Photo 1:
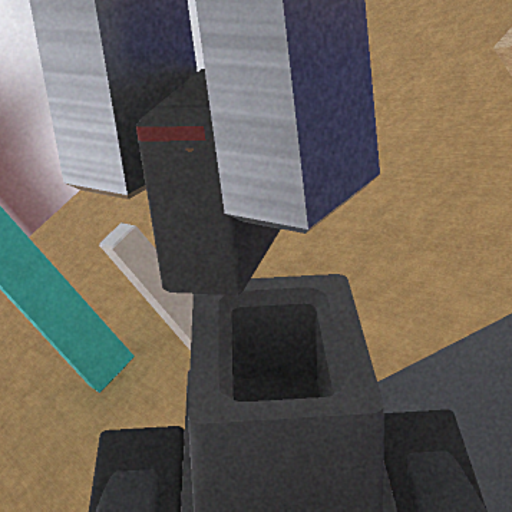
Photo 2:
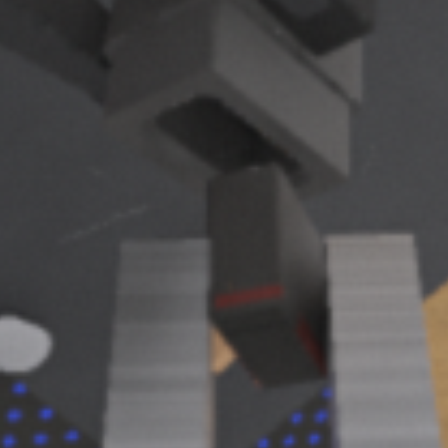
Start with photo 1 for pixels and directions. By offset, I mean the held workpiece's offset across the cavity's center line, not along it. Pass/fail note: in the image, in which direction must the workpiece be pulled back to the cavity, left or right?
Right
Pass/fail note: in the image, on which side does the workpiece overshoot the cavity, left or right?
Left
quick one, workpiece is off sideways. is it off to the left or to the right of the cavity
to the left
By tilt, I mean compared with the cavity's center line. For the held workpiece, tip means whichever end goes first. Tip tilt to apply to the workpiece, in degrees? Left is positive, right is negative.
+5°
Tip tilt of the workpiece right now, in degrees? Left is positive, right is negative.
-5°
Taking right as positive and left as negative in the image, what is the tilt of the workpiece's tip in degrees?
5°
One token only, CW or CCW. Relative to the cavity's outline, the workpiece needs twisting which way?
CCW
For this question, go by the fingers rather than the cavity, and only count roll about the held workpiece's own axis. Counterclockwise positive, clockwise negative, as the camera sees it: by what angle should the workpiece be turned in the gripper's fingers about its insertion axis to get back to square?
-18°
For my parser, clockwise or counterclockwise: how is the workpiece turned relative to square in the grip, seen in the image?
counterclockwise
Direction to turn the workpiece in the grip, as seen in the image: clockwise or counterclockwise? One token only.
clockwise
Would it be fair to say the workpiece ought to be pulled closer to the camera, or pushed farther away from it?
pulled
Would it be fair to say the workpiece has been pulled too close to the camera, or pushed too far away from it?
pushed
